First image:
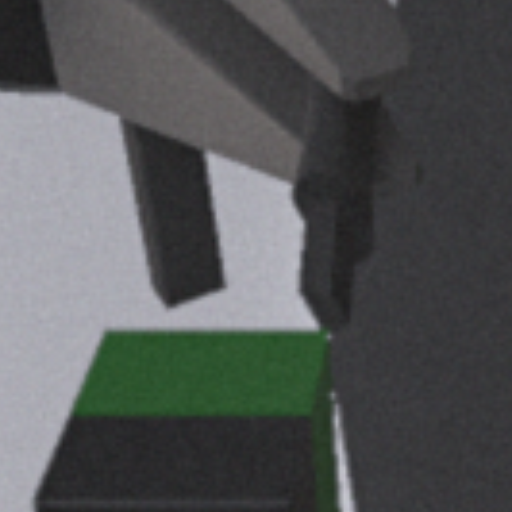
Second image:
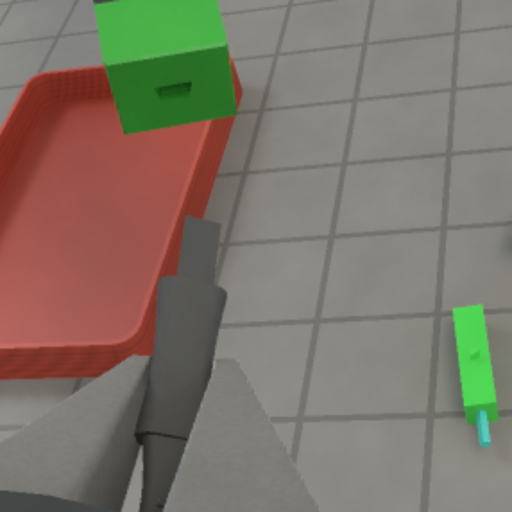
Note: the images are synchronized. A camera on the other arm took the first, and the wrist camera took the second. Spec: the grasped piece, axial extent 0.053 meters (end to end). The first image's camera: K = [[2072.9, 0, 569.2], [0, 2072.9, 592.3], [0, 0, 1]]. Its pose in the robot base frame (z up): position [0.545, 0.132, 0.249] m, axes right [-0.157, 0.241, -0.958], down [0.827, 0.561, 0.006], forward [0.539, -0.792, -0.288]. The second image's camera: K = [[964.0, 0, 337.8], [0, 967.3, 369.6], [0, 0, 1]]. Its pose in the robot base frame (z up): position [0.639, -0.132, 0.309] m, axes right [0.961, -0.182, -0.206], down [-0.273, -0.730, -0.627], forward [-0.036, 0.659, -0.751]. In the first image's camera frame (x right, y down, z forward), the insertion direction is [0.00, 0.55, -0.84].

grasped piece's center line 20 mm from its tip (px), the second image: (185, 339)
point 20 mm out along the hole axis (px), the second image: (194, 192)
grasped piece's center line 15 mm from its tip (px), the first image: (335, 196)
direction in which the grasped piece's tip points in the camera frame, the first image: [0.02, 0.75, -0.66]
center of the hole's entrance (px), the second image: (174, 91)
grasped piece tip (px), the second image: (201, 224)
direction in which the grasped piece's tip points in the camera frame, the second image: [0.04, -0.87, 0.49]
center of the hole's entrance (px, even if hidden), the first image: (229, 443)
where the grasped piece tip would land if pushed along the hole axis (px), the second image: (179, 113)
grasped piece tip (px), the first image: (325, 311)
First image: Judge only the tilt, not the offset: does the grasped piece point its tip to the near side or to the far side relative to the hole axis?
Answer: far side
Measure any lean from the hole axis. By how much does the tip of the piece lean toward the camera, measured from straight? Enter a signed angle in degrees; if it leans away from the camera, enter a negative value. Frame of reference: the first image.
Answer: -14.5°
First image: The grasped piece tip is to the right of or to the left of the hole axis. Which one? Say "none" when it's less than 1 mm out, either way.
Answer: right
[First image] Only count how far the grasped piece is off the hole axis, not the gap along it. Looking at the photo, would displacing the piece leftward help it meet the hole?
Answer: Yes
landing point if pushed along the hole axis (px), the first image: (295, 444)
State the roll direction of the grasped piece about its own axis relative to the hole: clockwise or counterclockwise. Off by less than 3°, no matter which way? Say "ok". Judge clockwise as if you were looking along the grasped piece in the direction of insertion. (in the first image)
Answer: clockwise
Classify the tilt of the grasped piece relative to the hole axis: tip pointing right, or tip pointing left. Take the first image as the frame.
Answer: right
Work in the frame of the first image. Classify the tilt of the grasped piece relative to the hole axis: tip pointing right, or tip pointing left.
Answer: right
